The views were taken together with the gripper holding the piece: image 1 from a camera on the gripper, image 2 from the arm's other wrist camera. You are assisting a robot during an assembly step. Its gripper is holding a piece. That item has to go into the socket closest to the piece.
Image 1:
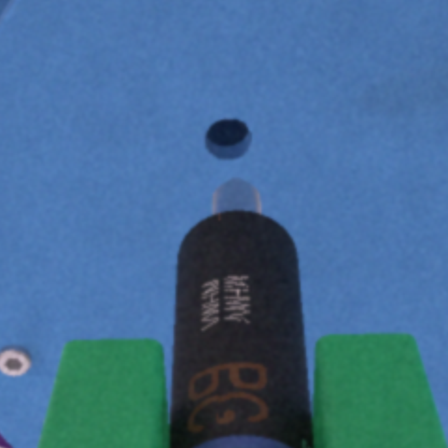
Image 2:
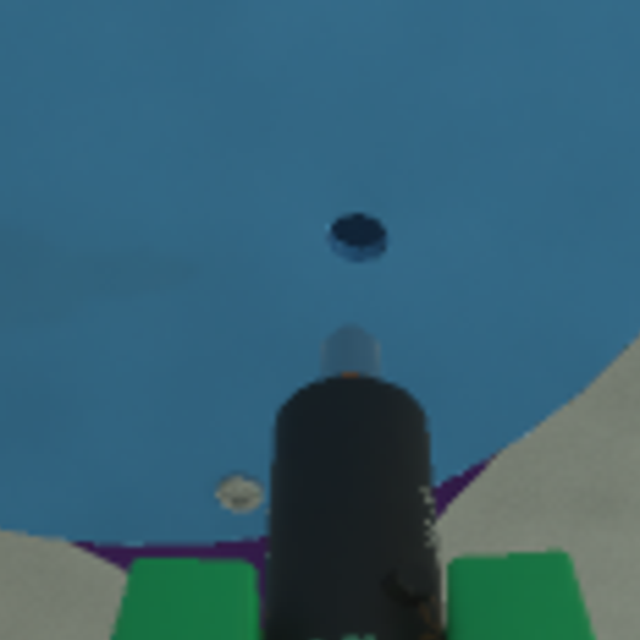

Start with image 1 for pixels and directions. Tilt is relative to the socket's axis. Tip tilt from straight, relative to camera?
3° away from the camera.
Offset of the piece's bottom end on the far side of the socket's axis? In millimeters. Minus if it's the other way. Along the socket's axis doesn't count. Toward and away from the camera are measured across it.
-2
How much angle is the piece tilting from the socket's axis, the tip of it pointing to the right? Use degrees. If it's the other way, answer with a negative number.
3
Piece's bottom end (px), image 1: (236, 188)
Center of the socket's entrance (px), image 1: (228, 139)
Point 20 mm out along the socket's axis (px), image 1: (241, 238)
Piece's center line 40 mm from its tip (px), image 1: (240, 437)
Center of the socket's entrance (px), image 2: (357, 238)
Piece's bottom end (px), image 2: (350, 335)
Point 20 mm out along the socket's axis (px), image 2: (344, 351)
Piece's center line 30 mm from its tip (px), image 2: (352, 559)
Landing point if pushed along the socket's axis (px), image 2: (358, 258)
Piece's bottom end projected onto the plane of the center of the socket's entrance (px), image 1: (227, 122)
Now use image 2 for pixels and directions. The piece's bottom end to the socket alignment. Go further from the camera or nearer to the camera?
Nearer
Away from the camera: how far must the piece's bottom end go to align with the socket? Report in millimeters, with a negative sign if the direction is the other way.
-2
